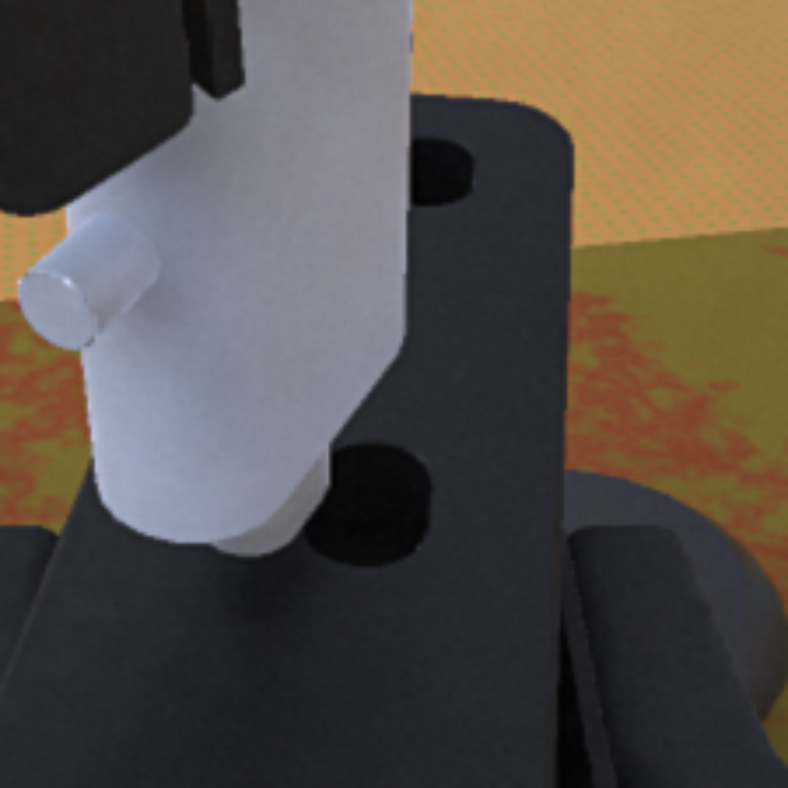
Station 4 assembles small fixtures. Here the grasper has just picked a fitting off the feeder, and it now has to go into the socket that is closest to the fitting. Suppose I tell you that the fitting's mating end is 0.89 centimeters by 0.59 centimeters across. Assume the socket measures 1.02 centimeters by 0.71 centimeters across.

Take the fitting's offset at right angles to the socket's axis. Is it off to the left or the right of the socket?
left

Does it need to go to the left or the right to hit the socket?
right

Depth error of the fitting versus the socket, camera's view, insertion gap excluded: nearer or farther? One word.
nearer

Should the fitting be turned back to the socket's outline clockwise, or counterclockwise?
counterclockwise
